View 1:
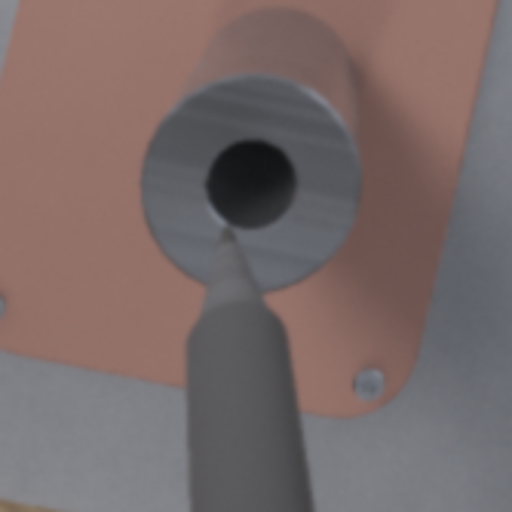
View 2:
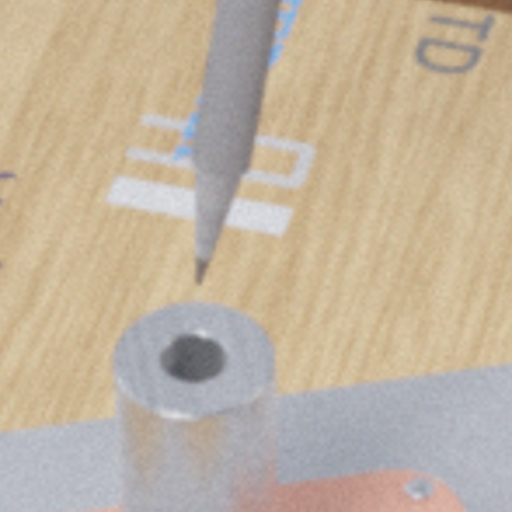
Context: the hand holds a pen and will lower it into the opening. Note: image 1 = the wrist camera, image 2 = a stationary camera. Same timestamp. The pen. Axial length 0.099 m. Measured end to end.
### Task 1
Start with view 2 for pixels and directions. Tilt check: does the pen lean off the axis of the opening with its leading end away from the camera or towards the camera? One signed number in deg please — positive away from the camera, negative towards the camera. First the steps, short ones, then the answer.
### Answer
Leading end at (198, 284)
30 mm back along its center line: (236, 72)
If it were straight, that would be at (193, 100)
The difference has a component of 33.8 px away from the camera
At about 5.79 px/mm, that's 33.8 / 5.79 = 5.8 mm
Its rear end leans asin(5.8 / 30) = 11° that way, so its leading end points towards the camera
=> -11

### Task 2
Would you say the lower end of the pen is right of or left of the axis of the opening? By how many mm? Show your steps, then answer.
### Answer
Leading end at (198, 284), opening at (194, 357)
Gap along the axis ≈ 13.8 mm
Pushed straight in, it lands at (200, 362)
Its miss has a component of 6.4 px right
Scale that way ≈ 8.08 px/mm
Offset = 6.4 / 8.08 = 0.8 mm
=> Right, 0.8 mm

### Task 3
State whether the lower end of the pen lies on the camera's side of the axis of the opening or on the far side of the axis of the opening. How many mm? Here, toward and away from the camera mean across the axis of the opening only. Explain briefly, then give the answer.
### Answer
View 2: leading end at (198, 284), opening at (194, 357)
View 1: leading end at (226, 228), opening at (251, 184)
Let g be the gap along the axis, d the offset away from view 2's camera, and s the offset to the right in view 2
s ≈ 0.8 mm
In view 2 it looks 8.9 mm out along the axis: 0.7 g + 0.72 d = 8.9
In view 1 it looks -1.1 mm across the axis (right is positive): 0.99 d - 0.13 s = -1.1
Solving: g = 13.7 mm, d = -1.0 mm
=> Camera's side, 1.0 mm

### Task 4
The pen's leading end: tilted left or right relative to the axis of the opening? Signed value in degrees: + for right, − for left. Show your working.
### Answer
Leading end at (198, 284)
30 mm back along its center line: (236, 72)
If it were straight, that would be at (193, 100)
The difference has a component of 43.7 px right
At about 8.58 px/mm, that's 43.7 / 8.58 = 5.1 mm
Its rear end leans asin(5.1 / 30) = 10° that way, so its leading end points left
=> -10
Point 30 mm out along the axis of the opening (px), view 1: (226, 282)
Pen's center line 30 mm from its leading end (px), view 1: (247, 456)
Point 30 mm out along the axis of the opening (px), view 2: (189, 181)
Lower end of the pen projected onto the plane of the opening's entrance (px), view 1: (237, 189)
